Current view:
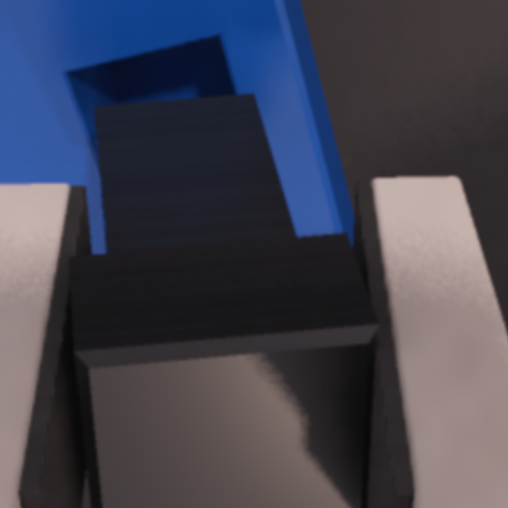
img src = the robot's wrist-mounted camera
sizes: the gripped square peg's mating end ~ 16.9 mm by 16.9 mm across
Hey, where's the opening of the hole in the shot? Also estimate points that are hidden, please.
[164, 123]

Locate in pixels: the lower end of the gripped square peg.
[176, 164]

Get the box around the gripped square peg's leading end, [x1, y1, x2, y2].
[104, 98, 243, 226]

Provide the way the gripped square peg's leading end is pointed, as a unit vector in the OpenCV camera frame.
[-0.09, -0.59, 0.80]

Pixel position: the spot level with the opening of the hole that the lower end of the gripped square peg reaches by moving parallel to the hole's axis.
[178, 130]

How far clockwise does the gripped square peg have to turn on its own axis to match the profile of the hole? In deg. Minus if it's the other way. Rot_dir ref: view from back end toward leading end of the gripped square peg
-14

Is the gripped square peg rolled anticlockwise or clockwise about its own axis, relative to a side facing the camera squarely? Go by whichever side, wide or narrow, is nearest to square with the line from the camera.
Clockwise

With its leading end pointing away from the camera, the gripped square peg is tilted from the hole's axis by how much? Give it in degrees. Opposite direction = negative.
2

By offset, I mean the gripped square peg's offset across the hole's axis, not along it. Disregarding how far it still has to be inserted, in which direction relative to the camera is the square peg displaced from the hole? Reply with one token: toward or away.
away

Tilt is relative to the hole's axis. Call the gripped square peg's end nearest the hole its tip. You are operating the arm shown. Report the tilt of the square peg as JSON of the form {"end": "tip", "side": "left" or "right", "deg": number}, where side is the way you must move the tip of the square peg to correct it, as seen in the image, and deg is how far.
{"end": "tip", "side": "right", "deg": 7}

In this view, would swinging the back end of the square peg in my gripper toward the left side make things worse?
No

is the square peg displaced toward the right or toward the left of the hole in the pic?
toward the right

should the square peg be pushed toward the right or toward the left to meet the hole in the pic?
toward the left
